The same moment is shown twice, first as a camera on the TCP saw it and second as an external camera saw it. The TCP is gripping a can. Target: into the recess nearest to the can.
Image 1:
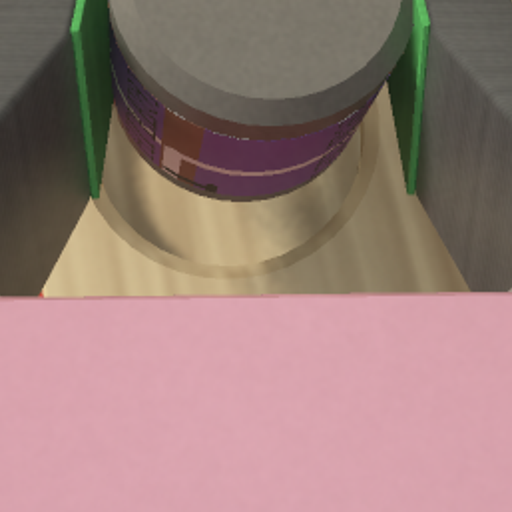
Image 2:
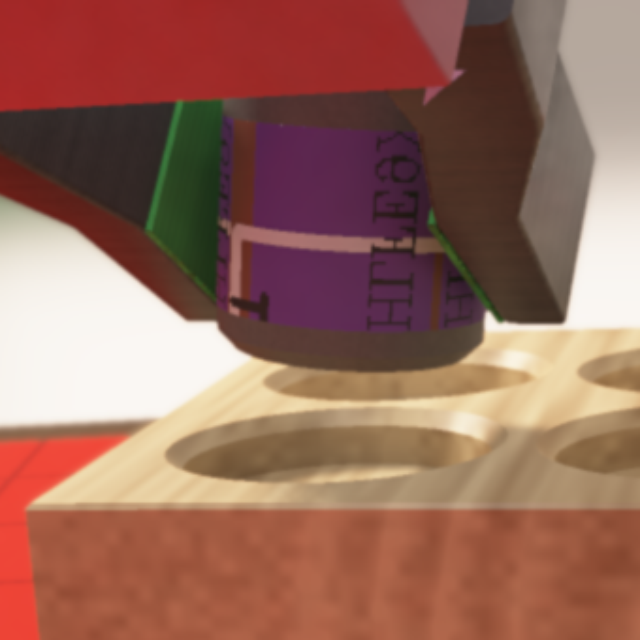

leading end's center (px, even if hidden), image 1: (236, 83)
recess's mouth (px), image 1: (227, 124)
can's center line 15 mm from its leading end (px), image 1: (248, 37)
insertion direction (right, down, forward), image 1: [0.02, 0.37, 0.93]
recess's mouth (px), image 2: (335, 441)
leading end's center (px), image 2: (349, 348)
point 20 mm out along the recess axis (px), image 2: (325, 272)
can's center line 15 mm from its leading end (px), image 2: (355, 219)
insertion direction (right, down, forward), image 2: [0.07, 0.96, 0.27]
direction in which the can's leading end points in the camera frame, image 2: [-0.04, 0.95, 0.30]
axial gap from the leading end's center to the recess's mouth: 10.7 mm
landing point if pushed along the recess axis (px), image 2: (354, 438)
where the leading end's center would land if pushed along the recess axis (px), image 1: (238, 109)

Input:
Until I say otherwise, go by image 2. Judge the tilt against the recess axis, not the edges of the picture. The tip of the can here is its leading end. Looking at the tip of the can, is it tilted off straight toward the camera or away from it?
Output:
Away

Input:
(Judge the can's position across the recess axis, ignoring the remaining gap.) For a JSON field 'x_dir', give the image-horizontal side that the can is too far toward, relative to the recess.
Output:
right

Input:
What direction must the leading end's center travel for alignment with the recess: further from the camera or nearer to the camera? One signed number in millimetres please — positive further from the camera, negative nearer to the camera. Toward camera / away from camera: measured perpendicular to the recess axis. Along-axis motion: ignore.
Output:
-1.3

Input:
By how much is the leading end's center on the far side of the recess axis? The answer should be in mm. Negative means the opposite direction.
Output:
1.3
